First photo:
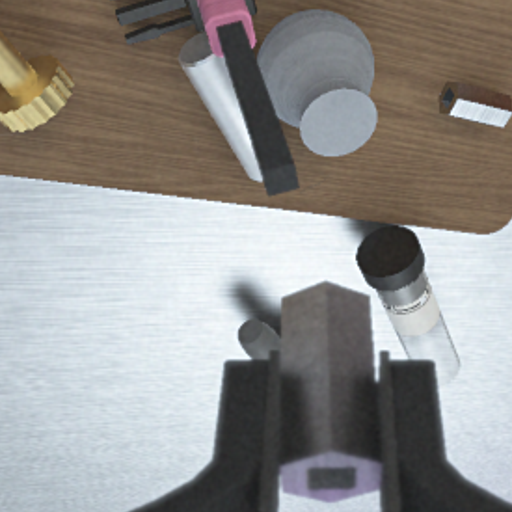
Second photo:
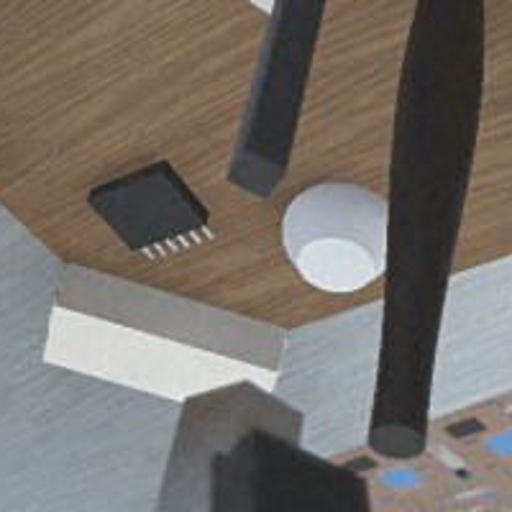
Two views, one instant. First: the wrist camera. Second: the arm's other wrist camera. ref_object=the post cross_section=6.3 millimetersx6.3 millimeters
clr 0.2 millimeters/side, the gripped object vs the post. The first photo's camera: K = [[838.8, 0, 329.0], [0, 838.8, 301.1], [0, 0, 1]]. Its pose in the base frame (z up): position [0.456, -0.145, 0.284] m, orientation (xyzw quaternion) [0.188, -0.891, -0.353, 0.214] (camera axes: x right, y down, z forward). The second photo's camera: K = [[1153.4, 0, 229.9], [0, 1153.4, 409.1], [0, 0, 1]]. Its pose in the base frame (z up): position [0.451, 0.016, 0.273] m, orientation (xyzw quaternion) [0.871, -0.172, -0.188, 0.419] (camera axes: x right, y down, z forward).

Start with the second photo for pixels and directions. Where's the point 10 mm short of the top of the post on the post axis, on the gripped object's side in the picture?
[242, 228]
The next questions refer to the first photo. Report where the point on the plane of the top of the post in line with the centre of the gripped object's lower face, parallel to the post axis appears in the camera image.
[273, 158]
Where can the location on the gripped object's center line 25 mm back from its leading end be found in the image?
[330, 457]
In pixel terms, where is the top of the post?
[281, 180]
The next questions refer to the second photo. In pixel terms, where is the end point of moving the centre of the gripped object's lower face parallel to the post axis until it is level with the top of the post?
[294, 190]
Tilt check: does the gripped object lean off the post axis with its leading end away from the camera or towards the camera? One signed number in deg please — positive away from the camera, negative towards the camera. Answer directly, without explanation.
+13.7
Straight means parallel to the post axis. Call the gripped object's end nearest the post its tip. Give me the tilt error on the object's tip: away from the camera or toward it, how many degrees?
Away from the camera, 13.7°
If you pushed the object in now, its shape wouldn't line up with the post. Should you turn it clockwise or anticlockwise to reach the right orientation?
Turn it anticlockwise.
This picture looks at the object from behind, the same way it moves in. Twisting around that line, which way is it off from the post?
Clockwise.
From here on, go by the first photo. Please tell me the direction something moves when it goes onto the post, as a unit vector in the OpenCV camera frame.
[-0.25, -0.71, 0.66]
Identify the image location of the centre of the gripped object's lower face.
[325, 310]
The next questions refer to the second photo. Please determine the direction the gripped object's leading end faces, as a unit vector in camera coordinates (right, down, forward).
[0.14, -0.64, 0.75]
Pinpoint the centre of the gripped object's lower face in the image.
[242, 430]
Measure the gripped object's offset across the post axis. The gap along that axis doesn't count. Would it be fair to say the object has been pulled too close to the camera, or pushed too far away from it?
pushed
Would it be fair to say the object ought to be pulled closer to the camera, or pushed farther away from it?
pulled
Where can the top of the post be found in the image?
[256, 175]
